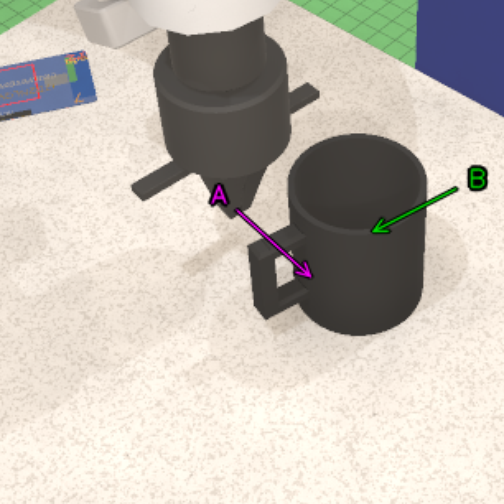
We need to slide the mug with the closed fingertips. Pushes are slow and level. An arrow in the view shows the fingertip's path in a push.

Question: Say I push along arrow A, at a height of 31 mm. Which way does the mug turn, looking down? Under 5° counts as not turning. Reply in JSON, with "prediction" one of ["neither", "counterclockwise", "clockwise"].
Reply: {"prediction": "counterclockwise"}
